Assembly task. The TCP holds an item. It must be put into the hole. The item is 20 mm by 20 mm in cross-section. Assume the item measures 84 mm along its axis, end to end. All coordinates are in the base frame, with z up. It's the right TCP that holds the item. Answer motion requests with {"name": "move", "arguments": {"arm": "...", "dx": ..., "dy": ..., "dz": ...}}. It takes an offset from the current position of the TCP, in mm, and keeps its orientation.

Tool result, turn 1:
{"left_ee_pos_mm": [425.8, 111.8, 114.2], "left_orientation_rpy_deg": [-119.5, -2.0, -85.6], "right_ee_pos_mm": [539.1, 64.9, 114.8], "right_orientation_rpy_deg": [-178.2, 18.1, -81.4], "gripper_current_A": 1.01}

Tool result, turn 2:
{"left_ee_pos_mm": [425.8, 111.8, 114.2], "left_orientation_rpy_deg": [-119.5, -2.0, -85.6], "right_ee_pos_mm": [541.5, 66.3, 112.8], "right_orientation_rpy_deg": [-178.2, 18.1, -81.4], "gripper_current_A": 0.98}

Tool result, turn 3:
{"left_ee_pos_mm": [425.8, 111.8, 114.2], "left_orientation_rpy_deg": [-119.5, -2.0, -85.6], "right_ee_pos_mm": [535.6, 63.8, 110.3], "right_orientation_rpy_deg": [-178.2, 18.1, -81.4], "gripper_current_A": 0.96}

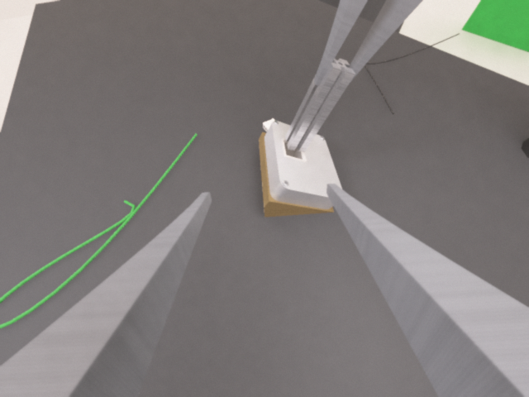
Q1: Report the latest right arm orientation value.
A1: [-178.2, 18.1, -81.4]

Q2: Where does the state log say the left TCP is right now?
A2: [425.8, 111.8, 114.2]
